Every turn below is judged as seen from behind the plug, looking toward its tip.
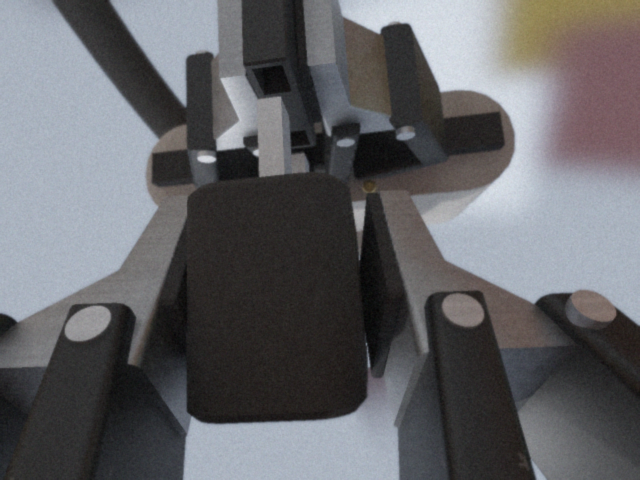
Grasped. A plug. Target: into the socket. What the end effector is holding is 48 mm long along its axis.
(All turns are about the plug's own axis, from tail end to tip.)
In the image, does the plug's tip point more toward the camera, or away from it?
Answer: Away
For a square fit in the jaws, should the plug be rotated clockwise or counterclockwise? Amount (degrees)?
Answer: 8.5 degrees clockwise
